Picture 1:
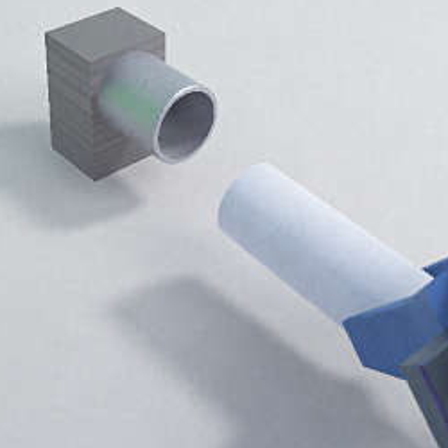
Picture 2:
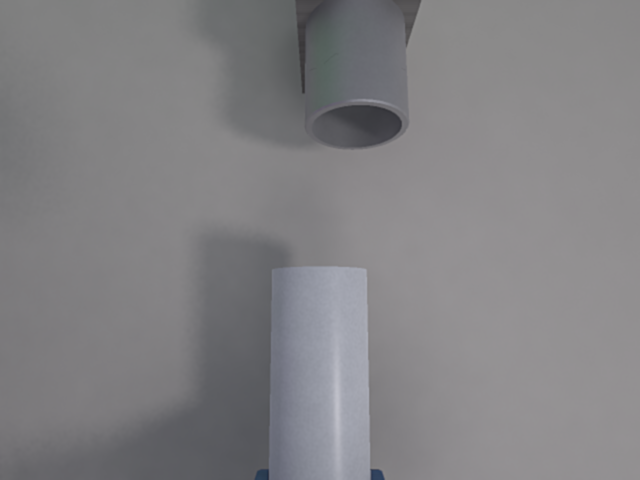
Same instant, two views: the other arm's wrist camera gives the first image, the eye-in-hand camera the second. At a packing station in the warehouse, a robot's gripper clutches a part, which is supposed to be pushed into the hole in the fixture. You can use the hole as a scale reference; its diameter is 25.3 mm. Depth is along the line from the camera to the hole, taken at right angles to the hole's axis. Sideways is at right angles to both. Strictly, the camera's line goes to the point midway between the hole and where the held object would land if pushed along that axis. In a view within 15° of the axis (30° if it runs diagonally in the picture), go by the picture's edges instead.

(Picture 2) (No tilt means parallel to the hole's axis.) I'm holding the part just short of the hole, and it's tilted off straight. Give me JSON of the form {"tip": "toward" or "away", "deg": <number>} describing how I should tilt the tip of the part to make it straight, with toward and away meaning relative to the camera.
{"tip": "away", "deg": 3}
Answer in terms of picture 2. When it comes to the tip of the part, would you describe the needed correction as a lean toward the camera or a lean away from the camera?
Away
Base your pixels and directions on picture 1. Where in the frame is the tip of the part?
[247, 199]
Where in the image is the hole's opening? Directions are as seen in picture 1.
[186, 125]
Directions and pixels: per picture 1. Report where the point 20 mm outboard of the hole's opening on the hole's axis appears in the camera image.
[227, 152]
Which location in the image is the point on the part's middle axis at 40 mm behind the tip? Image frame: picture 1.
[352, 277]
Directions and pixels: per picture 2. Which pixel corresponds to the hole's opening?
[356, 128]
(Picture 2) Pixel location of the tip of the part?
[319, 270]
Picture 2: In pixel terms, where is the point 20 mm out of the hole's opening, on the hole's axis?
[357, 196]
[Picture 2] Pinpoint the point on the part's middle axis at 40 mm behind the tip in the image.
[319, 429]
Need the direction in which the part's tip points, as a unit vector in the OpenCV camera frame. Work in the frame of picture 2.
[0.00, -0.99, 0.14]
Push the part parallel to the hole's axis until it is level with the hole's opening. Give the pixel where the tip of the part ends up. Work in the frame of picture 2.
[319, 131]
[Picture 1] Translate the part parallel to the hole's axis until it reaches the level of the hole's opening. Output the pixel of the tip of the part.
[163, 141]
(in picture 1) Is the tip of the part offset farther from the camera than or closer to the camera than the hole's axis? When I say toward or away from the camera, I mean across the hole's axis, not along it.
Closer
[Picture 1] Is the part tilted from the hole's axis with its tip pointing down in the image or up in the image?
Up
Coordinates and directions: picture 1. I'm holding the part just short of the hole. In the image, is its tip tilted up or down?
Up
